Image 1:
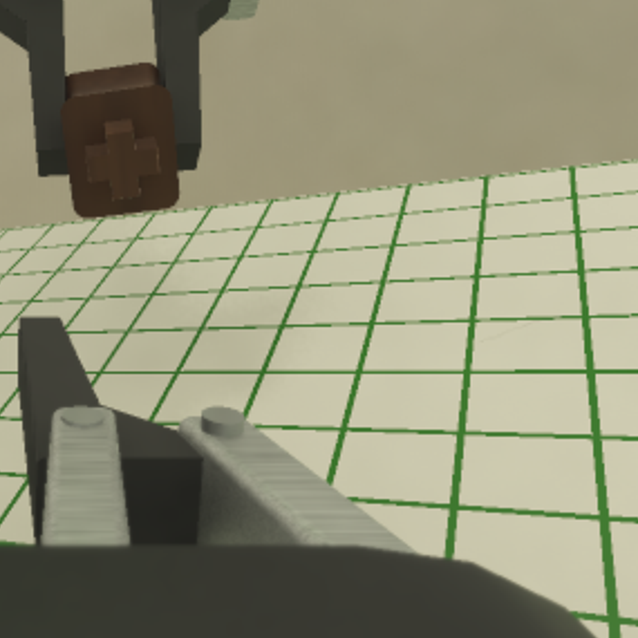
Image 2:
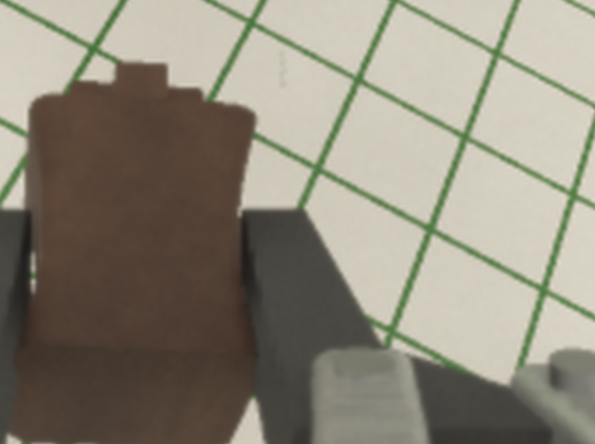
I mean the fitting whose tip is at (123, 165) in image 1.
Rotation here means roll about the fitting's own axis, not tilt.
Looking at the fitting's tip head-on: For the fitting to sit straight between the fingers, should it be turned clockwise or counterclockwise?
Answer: Clockwise
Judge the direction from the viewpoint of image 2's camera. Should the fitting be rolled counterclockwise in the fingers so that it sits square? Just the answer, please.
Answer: Yes
